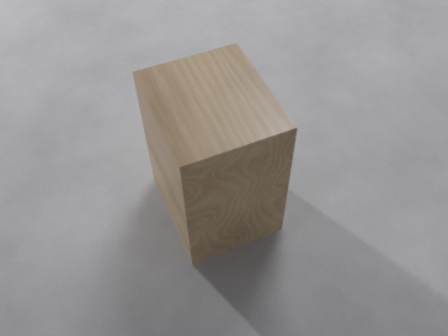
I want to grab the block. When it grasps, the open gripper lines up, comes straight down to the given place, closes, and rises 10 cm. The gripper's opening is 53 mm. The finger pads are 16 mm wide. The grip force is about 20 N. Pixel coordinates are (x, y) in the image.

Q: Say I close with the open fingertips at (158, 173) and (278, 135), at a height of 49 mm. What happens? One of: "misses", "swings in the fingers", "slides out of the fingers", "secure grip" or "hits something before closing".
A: secure grip
